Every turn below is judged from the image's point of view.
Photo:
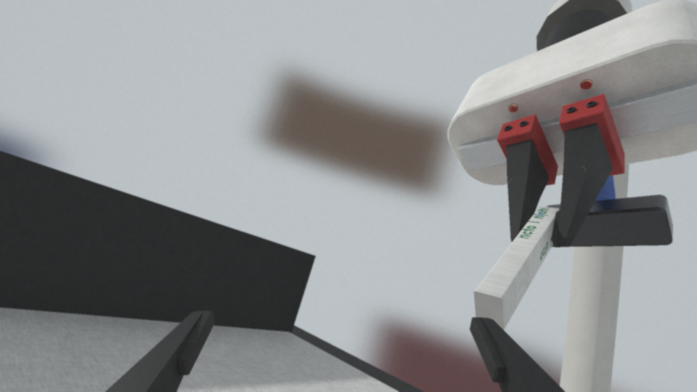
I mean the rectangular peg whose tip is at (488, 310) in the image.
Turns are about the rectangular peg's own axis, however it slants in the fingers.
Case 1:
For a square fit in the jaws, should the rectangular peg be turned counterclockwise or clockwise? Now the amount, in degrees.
13.6° counterclockwise
